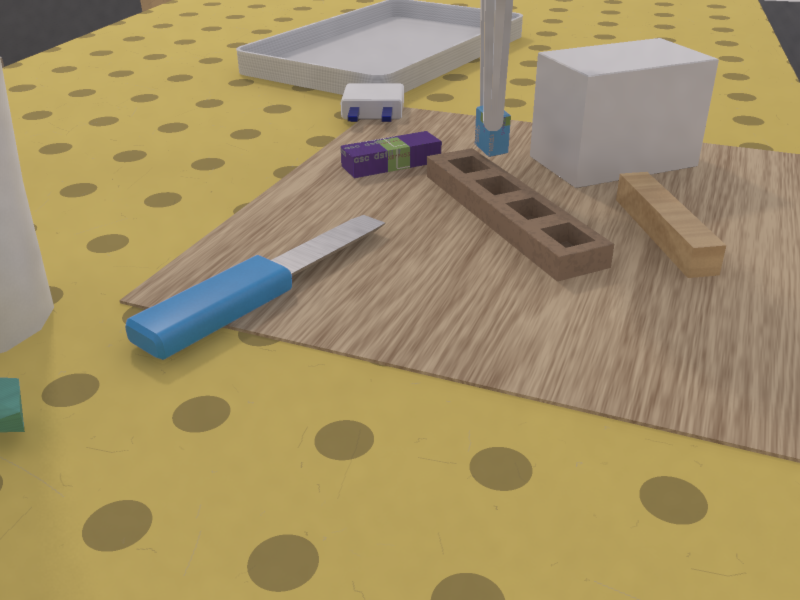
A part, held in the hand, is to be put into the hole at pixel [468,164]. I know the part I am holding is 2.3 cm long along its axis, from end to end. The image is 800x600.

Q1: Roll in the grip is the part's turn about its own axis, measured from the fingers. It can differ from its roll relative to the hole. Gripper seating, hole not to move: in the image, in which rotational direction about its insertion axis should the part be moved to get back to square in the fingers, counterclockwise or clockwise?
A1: Clockwise
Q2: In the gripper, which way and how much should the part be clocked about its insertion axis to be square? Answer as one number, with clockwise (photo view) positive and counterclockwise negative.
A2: 23°
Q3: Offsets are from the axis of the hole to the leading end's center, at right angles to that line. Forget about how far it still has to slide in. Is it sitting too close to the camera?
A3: No
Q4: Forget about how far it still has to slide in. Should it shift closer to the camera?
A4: Yes
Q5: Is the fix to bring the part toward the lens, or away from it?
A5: Toward the lens, 13 mm.
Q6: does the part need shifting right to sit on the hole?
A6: no
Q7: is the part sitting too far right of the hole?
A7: yes
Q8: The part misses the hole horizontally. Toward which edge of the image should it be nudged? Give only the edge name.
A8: left
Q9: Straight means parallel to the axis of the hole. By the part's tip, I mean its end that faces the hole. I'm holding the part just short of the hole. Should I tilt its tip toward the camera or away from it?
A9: Toward the camera.
